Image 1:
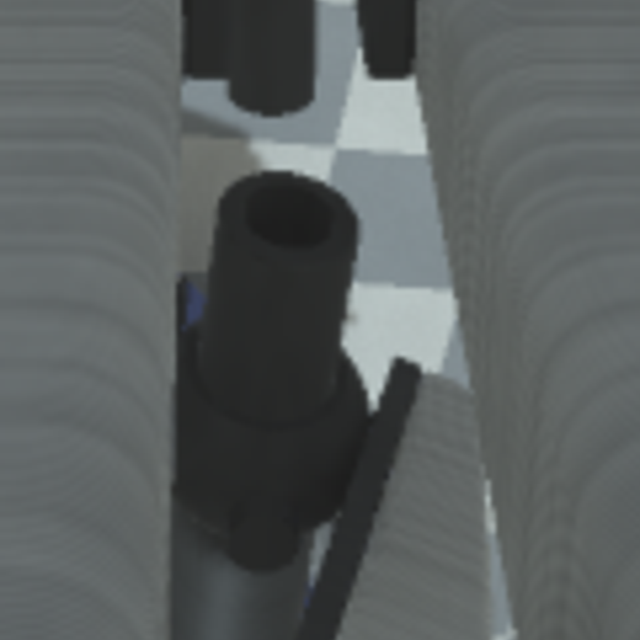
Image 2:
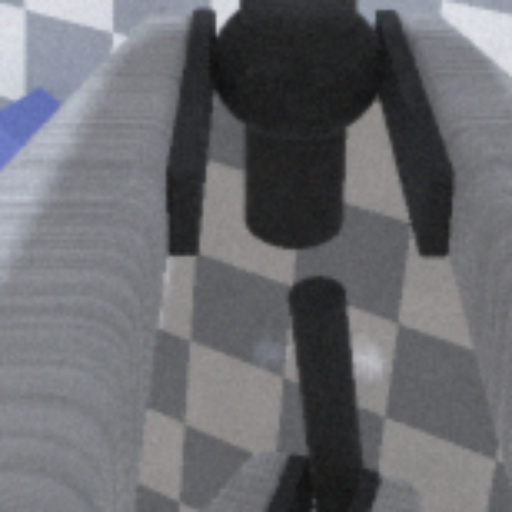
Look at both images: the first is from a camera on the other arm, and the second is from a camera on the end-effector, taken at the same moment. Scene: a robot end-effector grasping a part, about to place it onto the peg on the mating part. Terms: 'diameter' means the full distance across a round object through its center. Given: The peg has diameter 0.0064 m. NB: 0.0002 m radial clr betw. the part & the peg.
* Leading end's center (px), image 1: [289, 215]
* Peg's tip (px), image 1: [270, 90]
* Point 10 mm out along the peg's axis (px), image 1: [269, 211]
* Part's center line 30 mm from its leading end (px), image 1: [240, 534]
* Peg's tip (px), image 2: [316, 295]
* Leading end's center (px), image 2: [293, 220]
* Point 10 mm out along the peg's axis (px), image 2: [307, 218]
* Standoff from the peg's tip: 0.99 cm
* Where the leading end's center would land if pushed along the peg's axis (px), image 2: [303, 297]
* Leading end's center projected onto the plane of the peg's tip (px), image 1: [290, 95]

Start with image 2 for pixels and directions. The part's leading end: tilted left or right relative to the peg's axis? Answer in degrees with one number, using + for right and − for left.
-7

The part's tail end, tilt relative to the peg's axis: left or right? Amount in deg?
Right, 7 degrees

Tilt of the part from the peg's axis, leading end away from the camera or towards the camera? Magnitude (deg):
Away, 1 degree
